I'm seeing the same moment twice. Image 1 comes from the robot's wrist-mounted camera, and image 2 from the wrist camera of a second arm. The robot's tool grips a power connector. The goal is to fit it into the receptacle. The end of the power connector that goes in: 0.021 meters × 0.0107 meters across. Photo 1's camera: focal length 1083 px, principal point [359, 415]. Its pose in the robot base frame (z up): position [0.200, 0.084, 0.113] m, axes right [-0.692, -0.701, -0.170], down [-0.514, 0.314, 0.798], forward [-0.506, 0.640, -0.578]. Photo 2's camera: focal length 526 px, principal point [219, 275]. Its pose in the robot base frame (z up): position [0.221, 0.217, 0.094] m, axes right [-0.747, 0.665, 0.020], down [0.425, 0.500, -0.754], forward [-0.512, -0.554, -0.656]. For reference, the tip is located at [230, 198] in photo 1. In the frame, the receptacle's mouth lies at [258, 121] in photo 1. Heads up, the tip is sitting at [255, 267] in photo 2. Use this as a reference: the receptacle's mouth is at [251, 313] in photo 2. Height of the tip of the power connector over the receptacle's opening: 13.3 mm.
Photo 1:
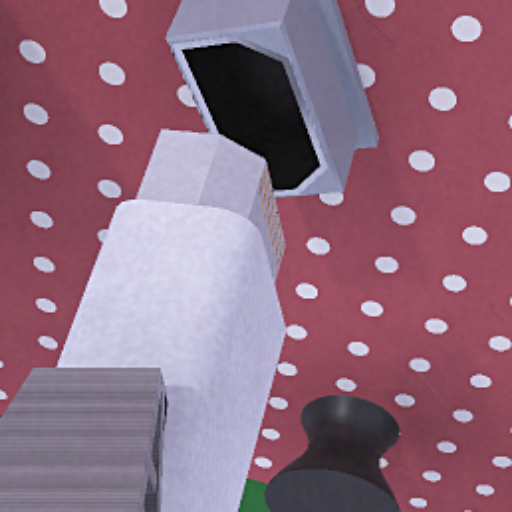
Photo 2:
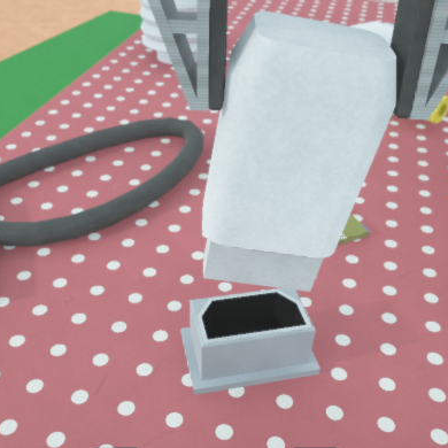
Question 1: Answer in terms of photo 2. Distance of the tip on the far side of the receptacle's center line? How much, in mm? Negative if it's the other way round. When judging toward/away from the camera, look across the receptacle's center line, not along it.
-0.2

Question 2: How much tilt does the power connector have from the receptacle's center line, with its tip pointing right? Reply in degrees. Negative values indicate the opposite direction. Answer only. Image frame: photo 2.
-9

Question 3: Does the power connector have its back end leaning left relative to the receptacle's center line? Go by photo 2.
No

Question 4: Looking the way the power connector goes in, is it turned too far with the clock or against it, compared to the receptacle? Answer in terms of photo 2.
With it

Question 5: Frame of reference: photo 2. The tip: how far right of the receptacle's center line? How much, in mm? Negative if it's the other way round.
0.1

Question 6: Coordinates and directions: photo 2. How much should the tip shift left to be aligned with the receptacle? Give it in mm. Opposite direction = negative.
0.1
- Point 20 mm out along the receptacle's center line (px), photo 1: [216, 240]
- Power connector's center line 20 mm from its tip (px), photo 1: [182, 350]
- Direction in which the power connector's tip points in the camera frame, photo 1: [0.19, -0.87, 0.45]
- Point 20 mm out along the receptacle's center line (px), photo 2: [257, 239]
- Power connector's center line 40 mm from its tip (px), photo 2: [313, 69]
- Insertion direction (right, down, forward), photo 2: [-0.02, 0.75, 0.66]
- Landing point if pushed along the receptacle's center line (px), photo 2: [251, 314]
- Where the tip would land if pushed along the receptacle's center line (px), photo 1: [257, 121]
